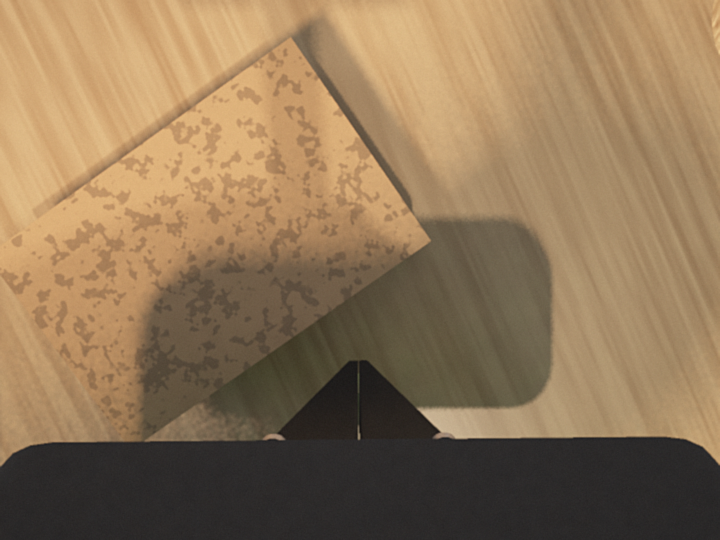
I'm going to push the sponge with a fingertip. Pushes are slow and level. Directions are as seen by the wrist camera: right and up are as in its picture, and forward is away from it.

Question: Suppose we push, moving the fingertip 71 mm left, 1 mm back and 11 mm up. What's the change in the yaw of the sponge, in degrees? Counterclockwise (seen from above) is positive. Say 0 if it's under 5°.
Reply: -27
